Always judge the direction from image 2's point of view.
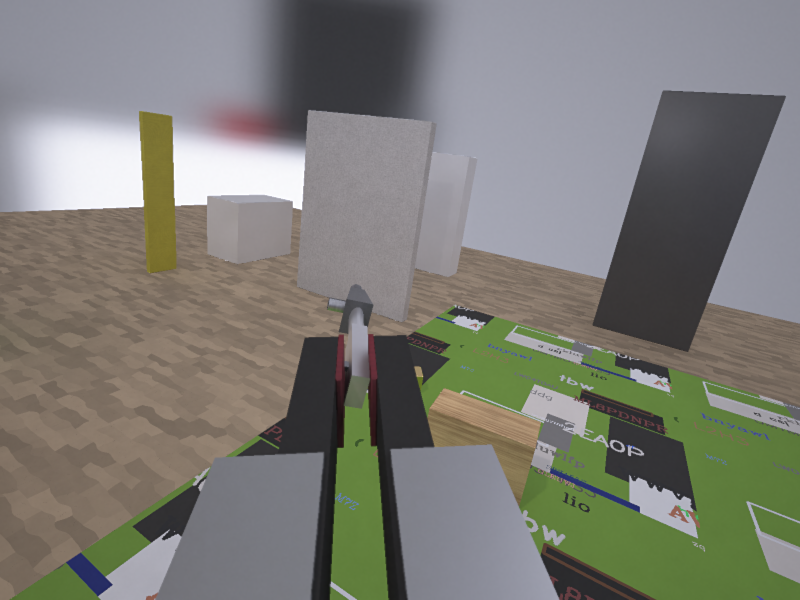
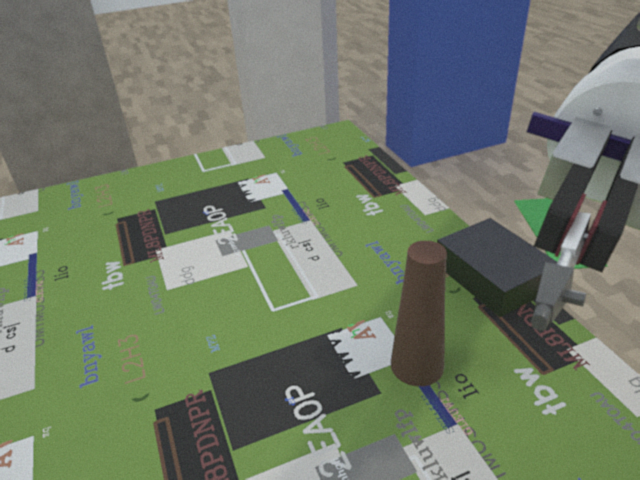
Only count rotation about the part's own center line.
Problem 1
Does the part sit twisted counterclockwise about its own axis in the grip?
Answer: yes
